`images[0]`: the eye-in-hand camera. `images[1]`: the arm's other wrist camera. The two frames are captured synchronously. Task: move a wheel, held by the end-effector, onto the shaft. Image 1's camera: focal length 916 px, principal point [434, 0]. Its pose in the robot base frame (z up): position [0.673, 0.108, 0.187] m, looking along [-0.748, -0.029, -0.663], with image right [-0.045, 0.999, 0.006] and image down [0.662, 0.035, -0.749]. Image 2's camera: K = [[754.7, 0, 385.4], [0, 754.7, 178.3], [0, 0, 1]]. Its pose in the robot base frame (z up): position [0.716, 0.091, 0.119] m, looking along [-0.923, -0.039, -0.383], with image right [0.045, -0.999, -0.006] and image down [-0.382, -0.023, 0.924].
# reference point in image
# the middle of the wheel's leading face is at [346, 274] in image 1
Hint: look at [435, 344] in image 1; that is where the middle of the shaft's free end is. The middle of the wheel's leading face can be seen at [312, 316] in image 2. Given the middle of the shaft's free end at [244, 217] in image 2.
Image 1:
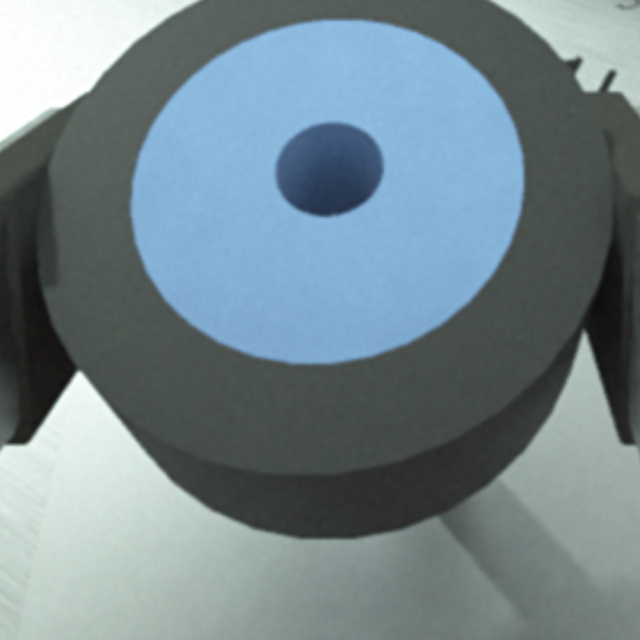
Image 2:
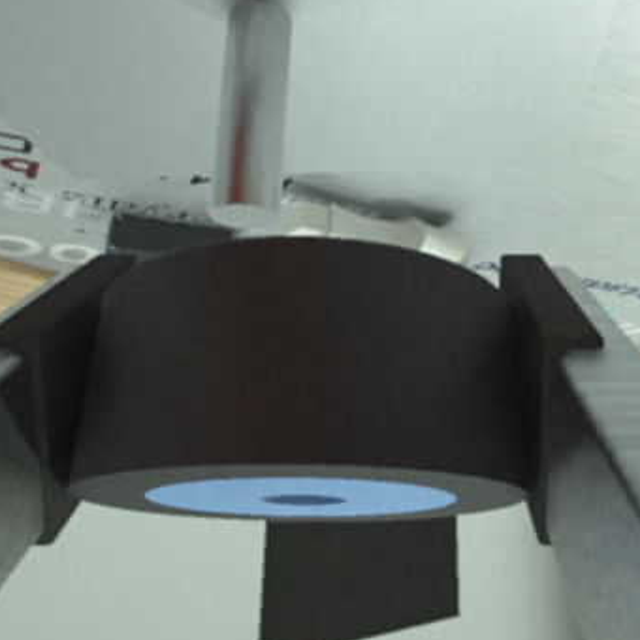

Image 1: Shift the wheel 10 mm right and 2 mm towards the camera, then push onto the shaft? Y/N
No. Tilt the wheel's tail end 7 degrees away from the camera, pivoting on its leading end. Then make that move, and slide it straight on.
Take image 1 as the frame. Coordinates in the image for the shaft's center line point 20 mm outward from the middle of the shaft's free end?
[436, 247]
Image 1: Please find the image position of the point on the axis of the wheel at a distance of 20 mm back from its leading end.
[331, 178]
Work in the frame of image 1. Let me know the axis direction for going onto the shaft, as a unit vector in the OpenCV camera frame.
[-0.01, 0.75, 0.66]
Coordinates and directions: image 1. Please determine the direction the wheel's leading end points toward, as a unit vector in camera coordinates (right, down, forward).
[0.00, 0.66, 0.75]
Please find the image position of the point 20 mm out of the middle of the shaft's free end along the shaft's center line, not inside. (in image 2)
[231, 368]
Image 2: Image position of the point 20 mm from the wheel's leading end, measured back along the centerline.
[304, 482]
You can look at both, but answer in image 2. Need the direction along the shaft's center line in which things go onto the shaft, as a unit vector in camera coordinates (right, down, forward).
[0.01, -0.92, 0.38]
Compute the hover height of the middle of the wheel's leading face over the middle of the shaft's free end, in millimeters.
13 mm
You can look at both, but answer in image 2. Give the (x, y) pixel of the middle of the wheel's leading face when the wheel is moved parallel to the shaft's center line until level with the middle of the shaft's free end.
[316, 220]
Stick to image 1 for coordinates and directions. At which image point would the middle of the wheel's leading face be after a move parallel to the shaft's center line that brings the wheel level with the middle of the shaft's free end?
[353, 335]
